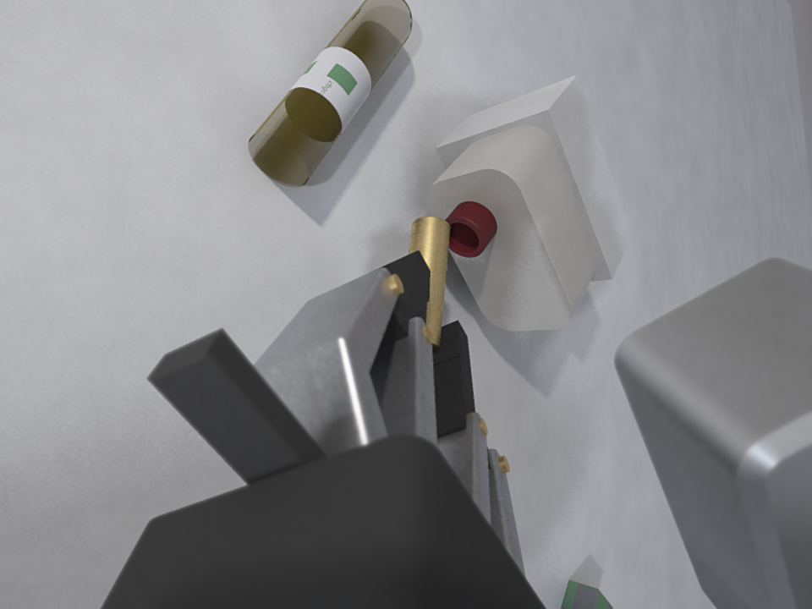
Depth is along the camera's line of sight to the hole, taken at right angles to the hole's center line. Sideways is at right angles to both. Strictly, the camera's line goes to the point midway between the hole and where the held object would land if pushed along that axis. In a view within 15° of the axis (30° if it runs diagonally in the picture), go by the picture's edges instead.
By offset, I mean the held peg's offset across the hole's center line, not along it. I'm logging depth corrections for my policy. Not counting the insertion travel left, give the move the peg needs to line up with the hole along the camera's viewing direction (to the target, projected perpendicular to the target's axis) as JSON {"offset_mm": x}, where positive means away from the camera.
{"offset_mm": 8.9}
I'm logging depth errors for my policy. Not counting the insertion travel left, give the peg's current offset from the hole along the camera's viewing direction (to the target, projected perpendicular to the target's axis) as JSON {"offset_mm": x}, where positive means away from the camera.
{"offset_mm": -8.9}
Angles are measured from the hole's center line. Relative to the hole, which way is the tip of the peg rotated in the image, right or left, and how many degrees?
Left, 31 degrees
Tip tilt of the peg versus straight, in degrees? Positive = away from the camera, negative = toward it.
-14°
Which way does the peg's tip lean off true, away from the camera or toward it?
Toward
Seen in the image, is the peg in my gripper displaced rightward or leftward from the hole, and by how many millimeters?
Leftward, 11.4 mm
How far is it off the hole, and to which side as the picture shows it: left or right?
11.4 mm to the left
